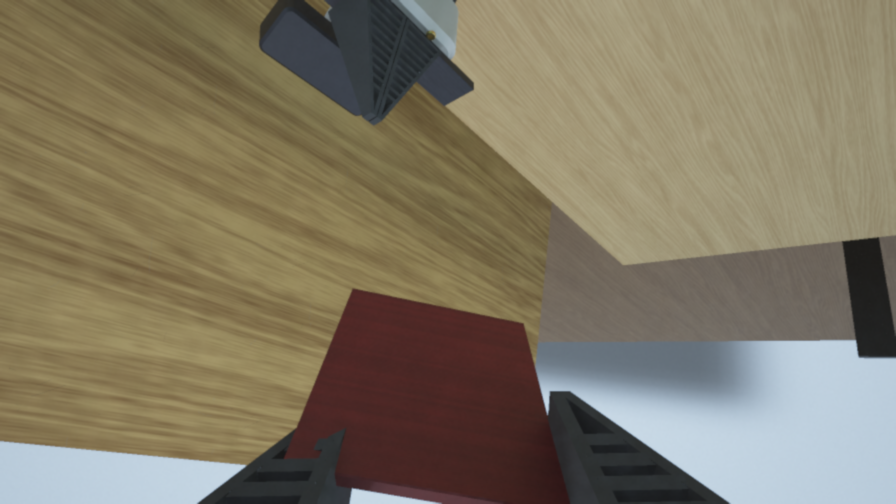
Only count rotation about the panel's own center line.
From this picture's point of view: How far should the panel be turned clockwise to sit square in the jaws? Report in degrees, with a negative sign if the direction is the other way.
-14.2

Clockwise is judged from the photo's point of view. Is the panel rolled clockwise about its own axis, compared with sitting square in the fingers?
Yes

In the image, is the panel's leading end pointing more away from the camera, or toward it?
Away

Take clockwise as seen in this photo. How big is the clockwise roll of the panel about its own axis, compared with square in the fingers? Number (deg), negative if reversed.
14.2
